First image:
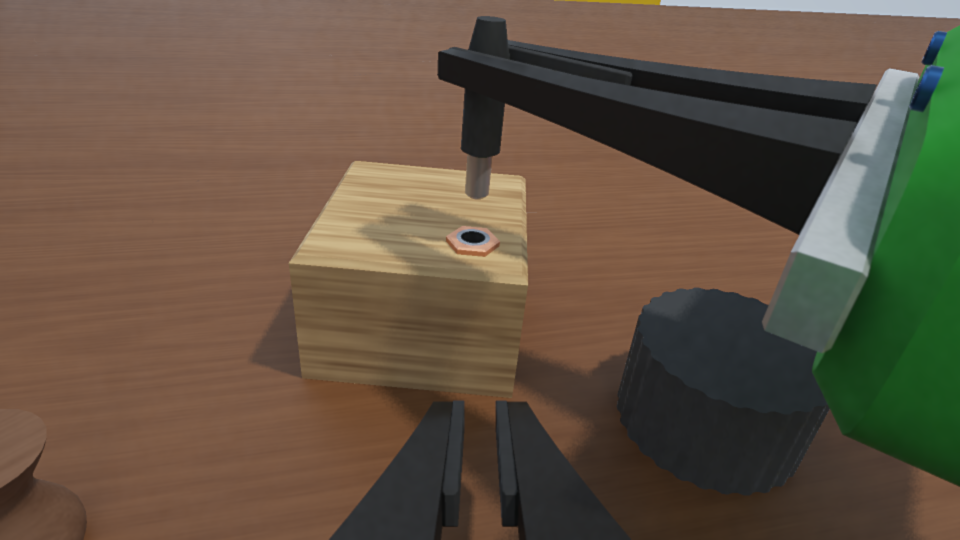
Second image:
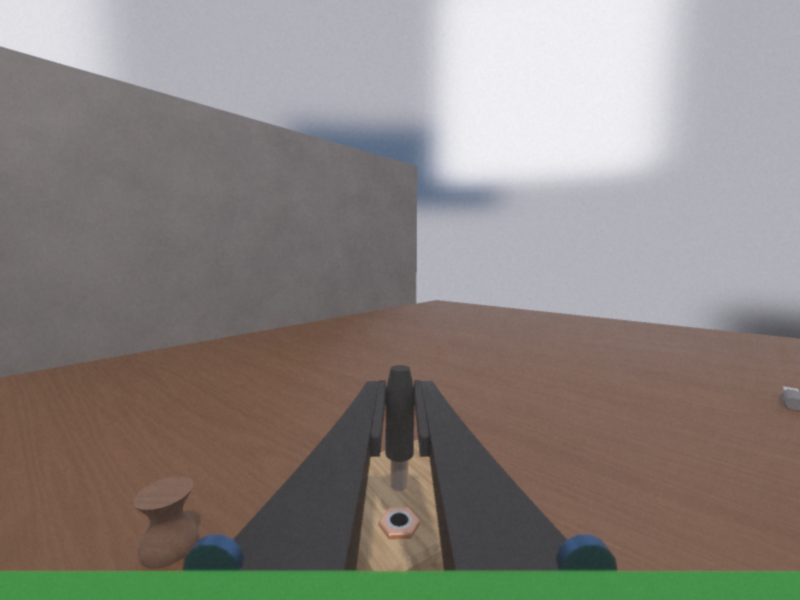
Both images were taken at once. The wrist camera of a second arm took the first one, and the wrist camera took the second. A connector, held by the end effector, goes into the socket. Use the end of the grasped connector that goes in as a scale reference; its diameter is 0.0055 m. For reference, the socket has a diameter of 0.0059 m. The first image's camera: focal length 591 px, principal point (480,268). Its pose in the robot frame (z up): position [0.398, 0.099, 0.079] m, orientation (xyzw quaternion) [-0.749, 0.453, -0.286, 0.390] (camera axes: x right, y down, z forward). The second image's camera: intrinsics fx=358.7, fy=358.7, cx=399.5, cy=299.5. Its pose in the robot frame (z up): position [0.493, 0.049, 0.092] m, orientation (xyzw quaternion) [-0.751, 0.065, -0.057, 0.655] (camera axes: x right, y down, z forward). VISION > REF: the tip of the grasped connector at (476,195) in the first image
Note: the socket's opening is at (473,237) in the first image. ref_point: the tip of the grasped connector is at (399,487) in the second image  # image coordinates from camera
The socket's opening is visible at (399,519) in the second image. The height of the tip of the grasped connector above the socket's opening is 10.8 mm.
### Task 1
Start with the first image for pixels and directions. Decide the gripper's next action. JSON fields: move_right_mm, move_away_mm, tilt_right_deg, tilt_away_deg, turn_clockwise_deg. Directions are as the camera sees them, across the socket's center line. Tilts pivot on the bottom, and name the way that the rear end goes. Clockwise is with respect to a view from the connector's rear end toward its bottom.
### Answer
{"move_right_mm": 0.0, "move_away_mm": 0.0, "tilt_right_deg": 0, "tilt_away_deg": 0, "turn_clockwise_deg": 0}
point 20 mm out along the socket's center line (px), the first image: (479,157)
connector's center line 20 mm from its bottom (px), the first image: (483,108)
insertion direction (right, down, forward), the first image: [-0.07, 0.84, 0.53]
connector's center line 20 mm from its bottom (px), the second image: (399,425)
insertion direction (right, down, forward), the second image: [0.00, 0.99, 0.14]
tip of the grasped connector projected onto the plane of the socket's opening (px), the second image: (399,519)
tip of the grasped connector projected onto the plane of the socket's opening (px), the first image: (473,237)
